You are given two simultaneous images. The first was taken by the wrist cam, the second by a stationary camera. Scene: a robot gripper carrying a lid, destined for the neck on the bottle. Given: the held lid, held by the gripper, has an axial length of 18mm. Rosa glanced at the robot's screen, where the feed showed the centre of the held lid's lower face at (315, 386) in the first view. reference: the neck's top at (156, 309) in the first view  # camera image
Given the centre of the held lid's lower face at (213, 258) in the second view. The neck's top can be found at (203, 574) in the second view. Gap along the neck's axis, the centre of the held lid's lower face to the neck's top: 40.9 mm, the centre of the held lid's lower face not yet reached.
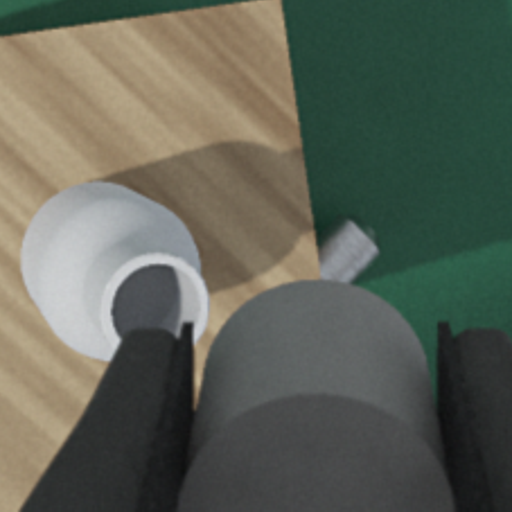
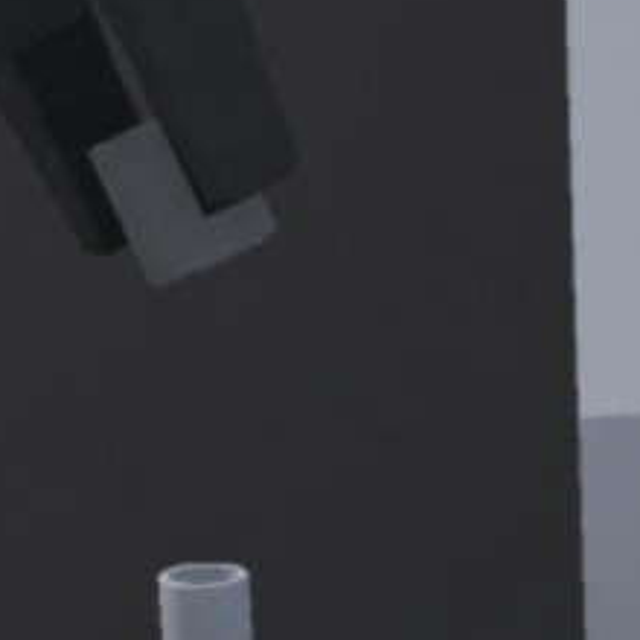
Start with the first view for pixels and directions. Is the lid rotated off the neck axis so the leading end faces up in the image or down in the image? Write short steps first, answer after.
Leading end at (315, 386)
10 mm back along its center line: (315, 454)
If it were straight, that would be at (361, 420)
The difference has a component of 33.3 px down in the image
At about 15.61 px/mm, that's 33.3 / 15.61 = 2.1 mm
Its tail end leans asin(2.1 / 10) = 12° that way, so its leading end points up in the image
=> up
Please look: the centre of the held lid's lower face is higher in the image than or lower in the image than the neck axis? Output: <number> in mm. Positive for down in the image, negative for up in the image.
-1.0
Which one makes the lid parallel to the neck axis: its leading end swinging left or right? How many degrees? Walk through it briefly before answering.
Leading end at (315, 386)
10 mm back along its center line: (315, 454)
If it were straight, that would be at (361, 420)
The difference has a component of 42.8 px left
At about 14.55 px/mm, that's 42.8 / 14.55 = 2.9 mm
Its tail end leans asin(2.9 / 10) = 17° that way, so its leading end points right
=> 17 deg left
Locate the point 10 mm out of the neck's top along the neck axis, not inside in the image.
(176, 327)
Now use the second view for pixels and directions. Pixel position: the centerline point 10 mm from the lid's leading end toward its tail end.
(179, 184)
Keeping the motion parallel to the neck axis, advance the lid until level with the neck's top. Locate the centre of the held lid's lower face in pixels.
(232, 577)
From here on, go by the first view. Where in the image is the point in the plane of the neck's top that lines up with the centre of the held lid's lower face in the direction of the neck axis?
(194, 296)
